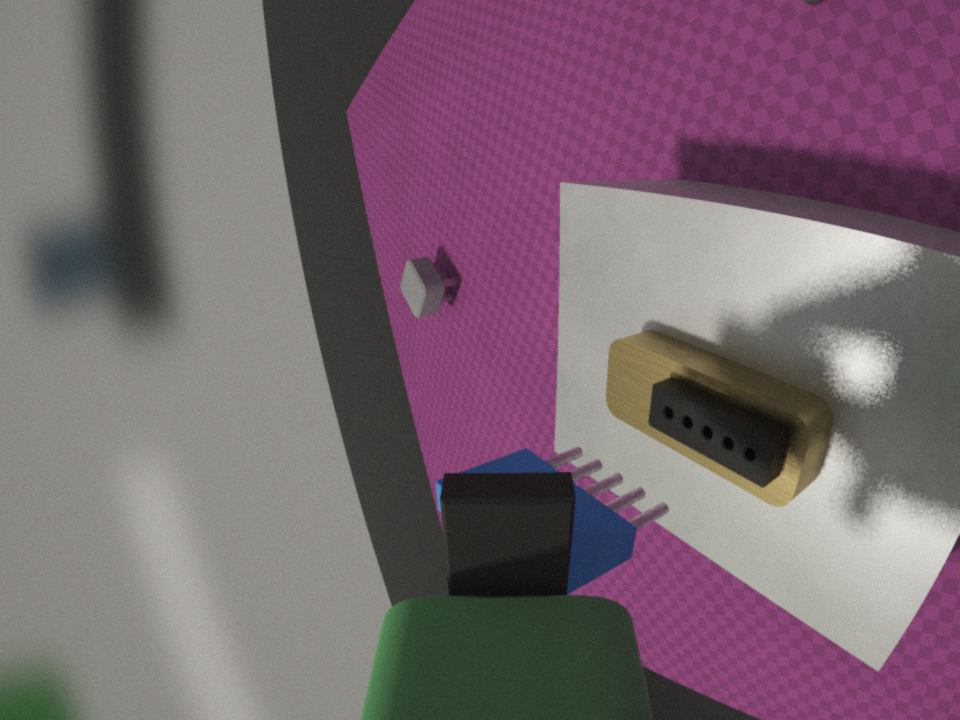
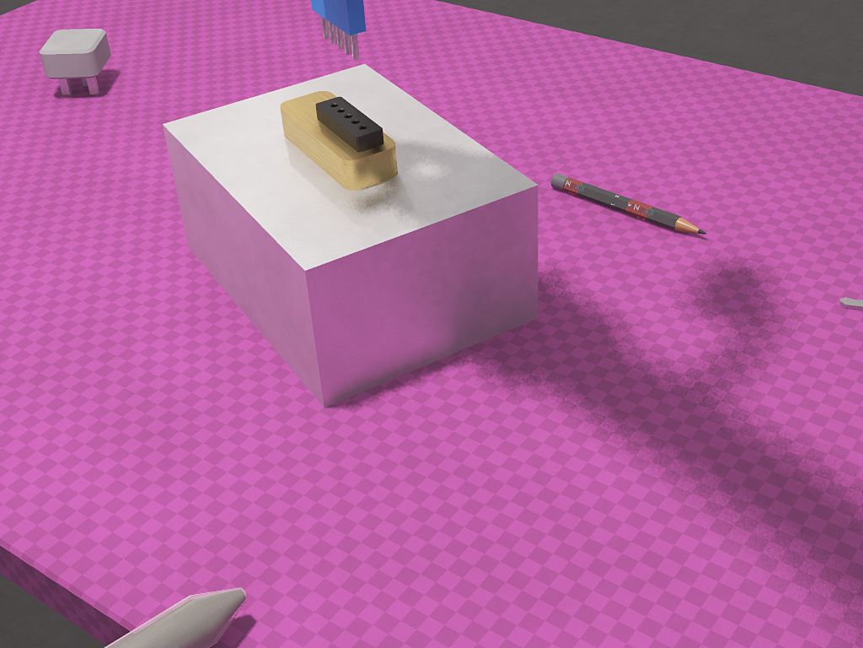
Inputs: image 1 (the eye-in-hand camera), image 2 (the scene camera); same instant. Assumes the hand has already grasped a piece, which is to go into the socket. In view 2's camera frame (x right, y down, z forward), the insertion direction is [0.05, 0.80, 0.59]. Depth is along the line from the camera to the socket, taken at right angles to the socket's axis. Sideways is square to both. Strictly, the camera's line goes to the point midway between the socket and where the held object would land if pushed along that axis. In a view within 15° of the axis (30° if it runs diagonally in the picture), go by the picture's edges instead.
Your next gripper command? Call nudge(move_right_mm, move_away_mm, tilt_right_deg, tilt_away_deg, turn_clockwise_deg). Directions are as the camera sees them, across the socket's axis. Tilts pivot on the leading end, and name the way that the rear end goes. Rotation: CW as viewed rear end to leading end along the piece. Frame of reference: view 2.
nudge(-0.1, 0.1, 0, 0, 0)
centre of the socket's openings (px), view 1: (706, 433)
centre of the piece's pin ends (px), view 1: (619, 478)
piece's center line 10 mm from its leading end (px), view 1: (590, 492)
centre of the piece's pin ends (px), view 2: (341, 48)
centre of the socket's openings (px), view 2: (348, 116)
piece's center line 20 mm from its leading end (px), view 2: (337, 10)
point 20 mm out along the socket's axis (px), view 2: (344, 80)
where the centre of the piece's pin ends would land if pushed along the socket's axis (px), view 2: (348, 116)
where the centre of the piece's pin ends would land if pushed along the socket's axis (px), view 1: (707, 433)
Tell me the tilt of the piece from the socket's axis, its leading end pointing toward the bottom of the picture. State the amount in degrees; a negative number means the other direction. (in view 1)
0
